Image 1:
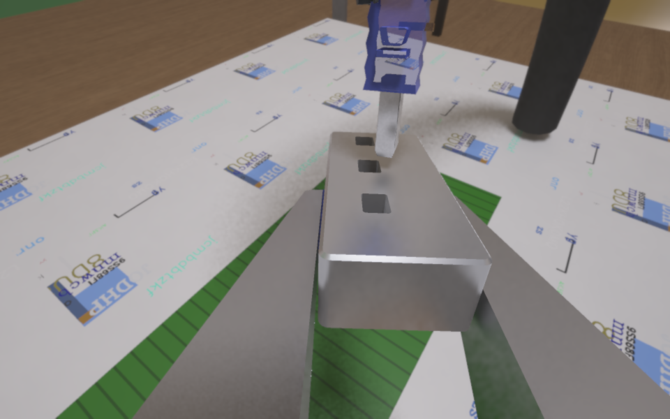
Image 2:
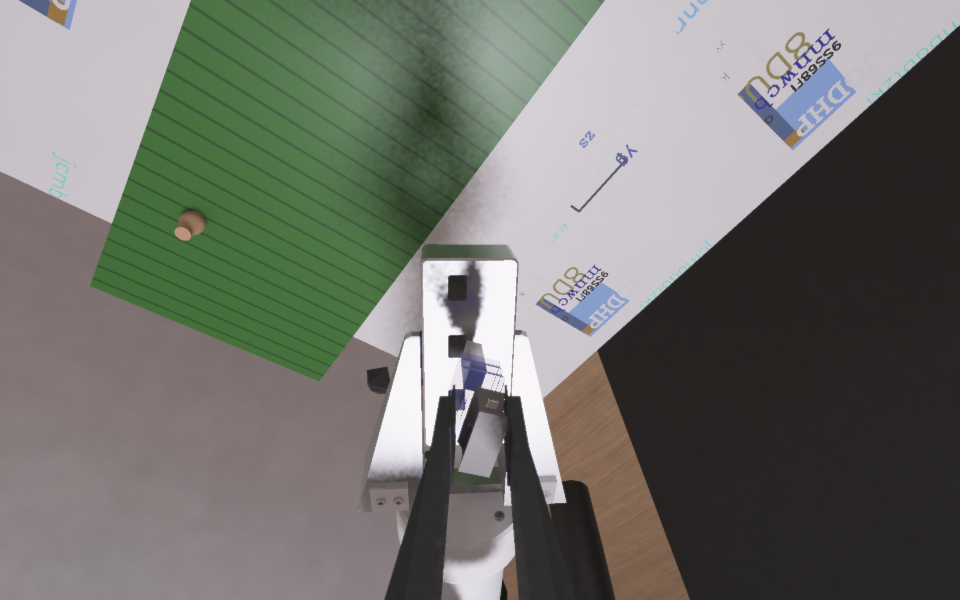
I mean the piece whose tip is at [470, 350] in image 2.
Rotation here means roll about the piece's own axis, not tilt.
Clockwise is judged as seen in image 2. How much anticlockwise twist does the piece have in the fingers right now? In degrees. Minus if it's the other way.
-17
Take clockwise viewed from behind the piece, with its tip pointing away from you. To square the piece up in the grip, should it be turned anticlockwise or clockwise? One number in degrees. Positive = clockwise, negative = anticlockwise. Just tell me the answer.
-17
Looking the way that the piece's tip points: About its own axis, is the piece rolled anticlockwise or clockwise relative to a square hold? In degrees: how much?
17° clockwise
